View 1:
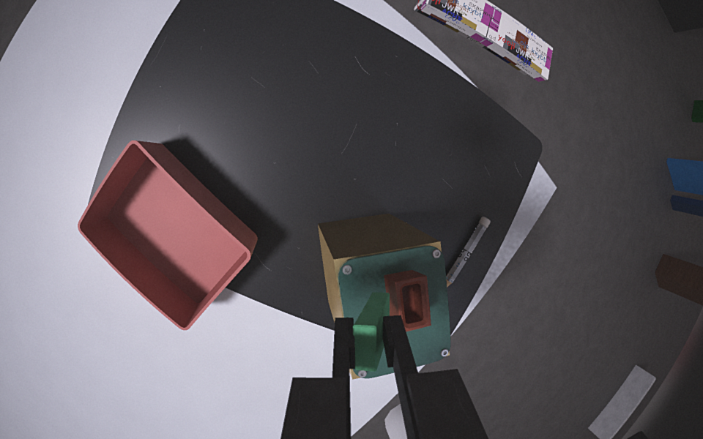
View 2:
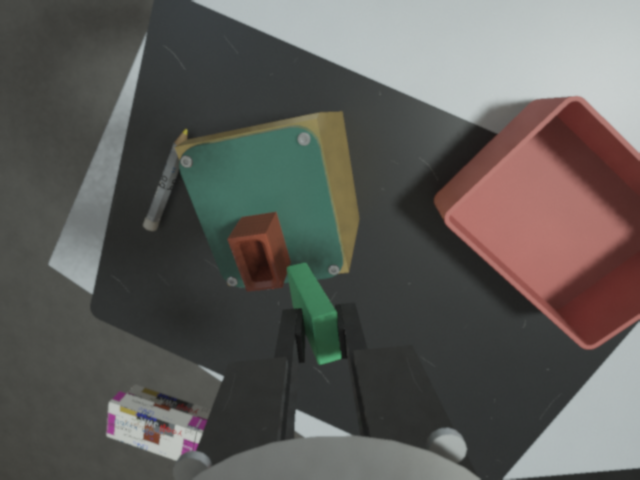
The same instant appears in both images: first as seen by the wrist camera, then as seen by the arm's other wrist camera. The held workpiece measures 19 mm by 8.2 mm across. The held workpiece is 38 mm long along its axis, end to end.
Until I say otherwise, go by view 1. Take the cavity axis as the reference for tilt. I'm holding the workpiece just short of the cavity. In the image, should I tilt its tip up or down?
Down
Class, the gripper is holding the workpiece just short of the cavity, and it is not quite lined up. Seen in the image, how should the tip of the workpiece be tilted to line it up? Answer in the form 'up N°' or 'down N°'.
down 6°
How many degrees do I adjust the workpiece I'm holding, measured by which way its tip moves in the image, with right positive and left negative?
-23°
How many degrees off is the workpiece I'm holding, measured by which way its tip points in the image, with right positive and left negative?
23°
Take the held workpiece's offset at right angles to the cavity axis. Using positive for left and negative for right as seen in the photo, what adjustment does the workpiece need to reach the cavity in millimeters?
-21.4 mm
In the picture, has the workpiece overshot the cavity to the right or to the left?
It has overshot to the left.
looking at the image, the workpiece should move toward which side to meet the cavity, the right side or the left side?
the right side
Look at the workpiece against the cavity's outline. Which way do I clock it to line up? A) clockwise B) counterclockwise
B
